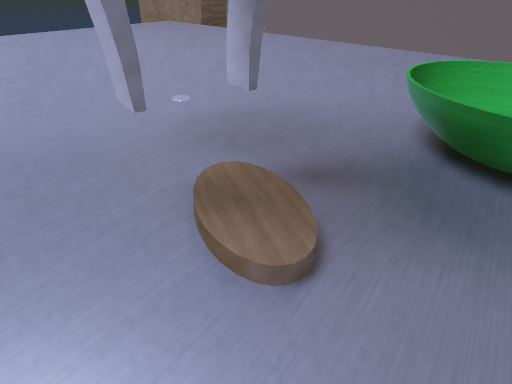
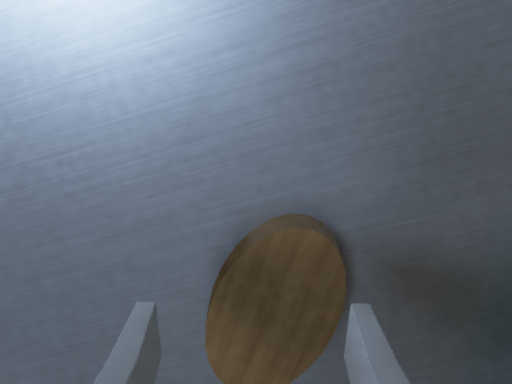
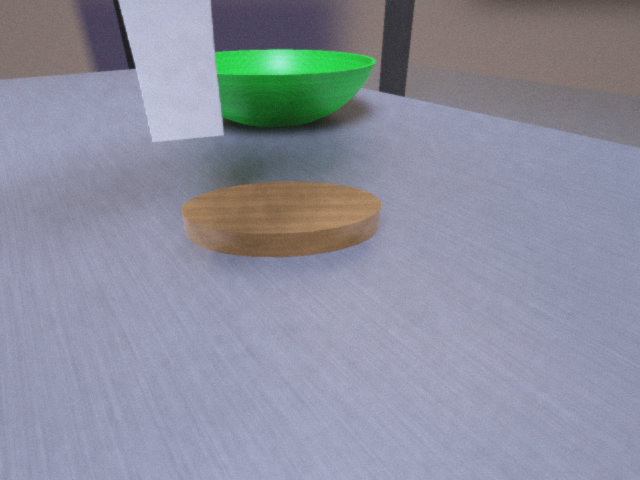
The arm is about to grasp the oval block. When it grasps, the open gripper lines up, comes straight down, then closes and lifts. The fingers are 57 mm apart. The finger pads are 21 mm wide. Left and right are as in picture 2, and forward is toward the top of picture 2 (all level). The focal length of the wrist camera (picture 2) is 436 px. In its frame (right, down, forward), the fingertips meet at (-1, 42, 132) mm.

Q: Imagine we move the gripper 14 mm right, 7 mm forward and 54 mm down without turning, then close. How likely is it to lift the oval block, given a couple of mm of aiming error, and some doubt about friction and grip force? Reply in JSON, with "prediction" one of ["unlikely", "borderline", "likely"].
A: {"prediction": "borderline"}

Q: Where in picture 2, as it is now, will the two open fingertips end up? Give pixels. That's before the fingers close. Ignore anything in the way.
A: (217, 221) and (357, 222)

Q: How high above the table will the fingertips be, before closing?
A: 7 mm
